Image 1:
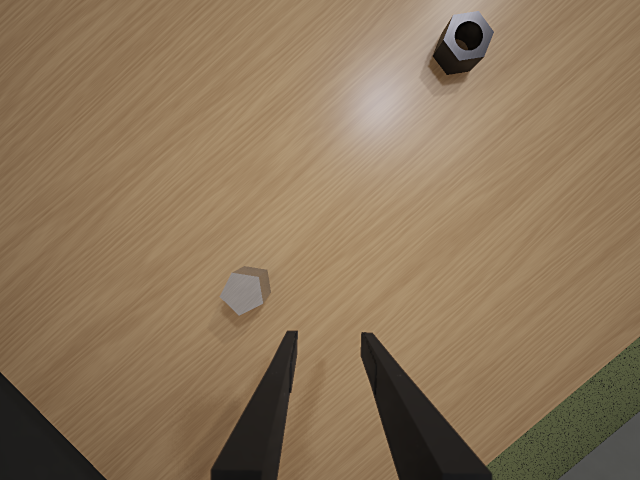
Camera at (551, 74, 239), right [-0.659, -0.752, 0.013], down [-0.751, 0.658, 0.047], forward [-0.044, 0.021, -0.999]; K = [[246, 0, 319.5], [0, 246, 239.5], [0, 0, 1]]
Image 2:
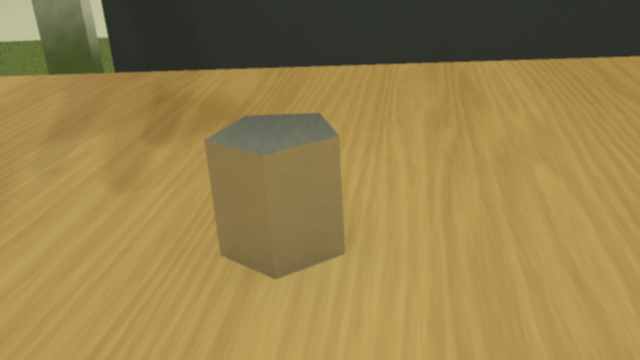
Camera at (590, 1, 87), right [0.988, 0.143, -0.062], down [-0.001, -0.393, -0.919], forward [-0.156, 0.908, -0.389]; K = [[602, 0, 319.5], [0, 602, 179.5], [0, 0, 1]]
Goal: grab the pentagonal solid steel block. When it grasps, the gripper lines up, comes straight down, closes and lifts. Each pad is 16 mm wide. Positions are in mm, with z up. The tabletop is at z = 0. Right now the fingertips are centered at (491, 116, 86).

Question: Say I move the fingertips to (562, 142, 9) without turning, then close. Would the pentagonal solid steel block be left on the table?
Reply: No

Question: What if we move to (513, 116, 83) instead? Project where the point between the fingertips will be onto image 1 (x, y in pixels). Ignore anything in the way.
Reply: (307, 316)

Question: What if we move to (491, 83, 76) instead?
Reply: (364, 304)

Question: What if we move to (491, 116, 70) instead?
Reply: (328, 332)

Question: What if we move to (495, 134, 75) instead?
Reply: (304, 348)
